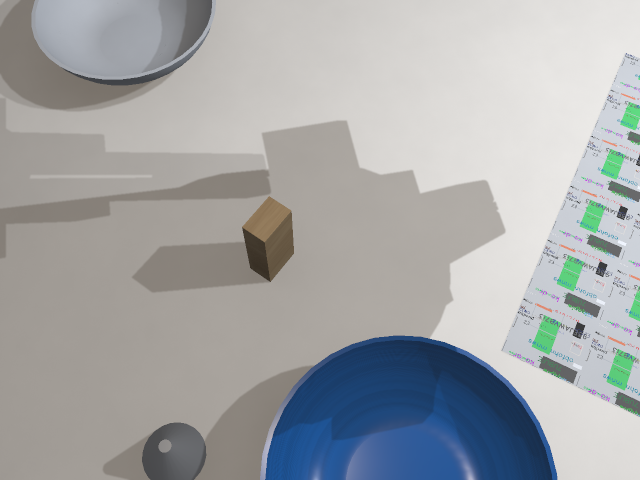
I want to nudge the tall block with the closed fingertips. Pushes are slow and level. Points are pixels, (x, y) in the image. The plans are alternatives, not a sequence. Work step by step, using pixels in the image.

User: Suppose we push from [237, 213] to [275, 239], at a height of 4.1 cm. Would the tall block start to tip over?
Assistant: Center of mass: [269, 241]
The push is 4.1 cm up, and the edge of the base is 0.9 cm past the center of mass.
Tipping takes table friction over about 0.2, and most tables have more.
Answer: Yes

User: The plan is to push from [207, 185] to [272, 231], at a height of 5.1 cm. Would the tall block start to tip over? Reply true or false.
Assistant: Center of mass: [269, 241]
The push is 5.1 cm up, and the edge of the base is 0.9 cm past the center of mass.
Tipping takes table friction over about 0.2, and most tables have more.
Answer: true
